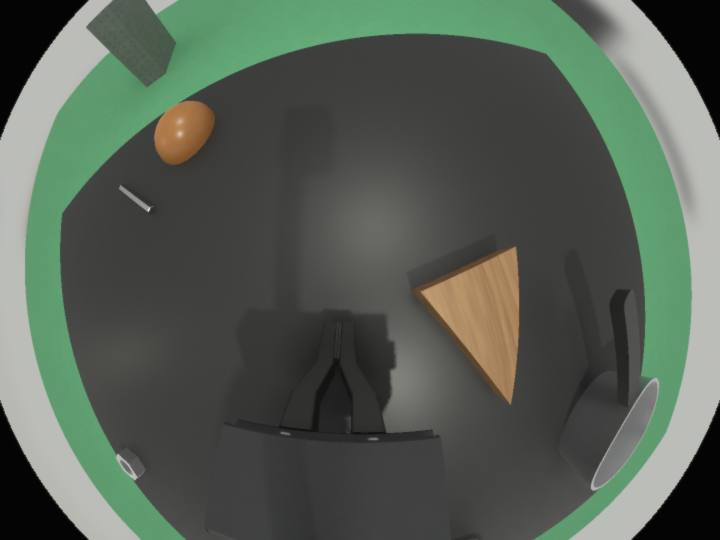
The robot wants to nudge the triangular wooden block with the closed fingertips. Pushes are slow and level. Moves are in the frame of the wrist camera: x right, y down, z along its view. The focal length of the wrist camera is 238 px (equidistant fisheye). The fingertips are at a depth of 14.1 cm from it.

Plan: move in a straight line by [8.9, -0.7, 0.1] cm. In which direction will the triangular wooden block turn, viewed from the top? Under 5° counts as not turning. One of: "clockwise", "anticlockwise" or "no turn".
clockwise

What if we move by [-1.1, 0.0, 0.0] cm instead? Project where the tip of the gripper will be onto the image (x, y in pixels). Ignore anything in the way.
[322, 329]

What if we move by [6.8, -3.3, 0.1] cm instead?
[449, 274]
